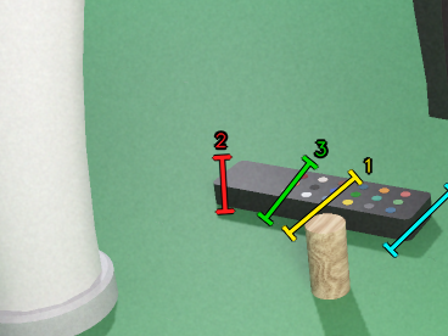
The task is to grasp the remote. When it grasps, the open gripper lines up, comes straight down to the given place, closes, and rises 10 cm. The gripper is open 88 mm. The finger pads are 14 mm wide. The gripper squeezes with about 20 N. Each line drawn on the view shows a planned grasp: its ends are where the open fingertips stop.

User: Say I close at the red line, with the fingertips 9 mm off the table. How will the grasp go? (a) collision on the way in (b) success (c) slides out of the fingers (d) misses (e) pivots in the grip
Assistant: c
